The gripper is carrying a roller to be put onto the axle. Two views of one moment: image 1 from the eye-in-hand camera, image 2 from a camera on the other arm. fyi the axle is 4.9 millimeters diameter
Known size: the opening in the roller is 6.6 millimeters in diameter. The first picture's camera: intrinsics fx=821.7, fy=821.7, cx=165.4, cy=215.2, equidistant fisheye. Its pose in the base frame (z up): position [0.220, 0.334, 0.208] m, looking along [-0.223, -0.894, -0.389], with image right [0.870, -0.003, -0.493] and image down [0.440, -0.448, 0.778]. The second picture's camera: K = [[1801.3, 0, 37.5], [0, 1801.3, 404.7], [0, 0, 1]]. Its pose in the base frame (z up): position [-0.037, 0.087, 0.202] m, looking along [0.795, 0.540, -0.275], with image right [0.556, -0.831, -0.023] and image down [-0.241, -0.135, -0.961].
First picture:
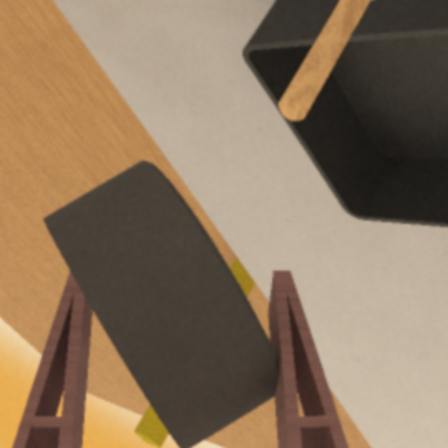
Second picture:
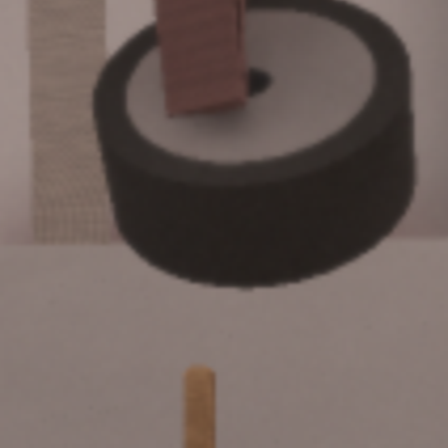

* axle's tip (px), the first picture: (289, 114)
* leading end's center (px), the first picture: (213, 275)
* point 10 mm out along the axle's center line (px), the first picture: (263, 157)
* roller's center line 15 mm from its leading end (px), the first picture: (135, 321)
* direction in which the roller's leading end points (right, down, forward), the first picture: [0.86, -0.51, 0.10]
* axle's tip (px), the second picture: (198, 367)
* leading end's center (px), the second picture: (262, 188)
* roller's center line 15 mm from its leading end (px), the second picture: (252, 107)
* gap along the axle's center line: 28.4 mm
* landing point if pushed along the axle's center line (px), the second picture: (260, 374)
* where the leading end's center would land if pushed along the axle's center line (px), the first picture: (287, 147)
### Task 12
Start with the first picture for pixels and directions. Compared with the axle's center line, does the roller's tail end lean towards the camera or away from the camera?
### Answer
away
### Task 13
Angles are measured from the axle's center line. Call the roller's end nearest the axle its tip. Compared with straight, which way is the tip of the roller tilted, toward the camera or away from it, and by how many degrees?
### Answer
Toward the camera, 14.0°
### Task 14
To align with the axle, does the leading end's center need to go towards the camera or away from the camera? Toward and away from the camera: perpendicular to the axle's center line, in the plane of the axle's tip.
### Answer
towards
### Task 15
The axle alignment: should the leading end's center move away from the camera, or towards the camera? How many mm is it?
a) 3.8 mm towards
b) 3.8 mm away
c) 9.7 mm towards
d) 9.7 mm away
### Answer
c
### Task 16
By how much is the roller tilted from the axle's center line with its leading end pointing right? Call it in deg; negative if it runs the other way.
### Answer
28.1
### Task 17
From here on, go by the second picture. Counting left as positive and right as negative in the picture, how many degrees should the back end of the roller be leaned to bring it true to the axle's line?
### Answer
-6.6°
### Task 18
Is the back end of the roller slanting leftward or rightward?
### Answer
It slants leftward.
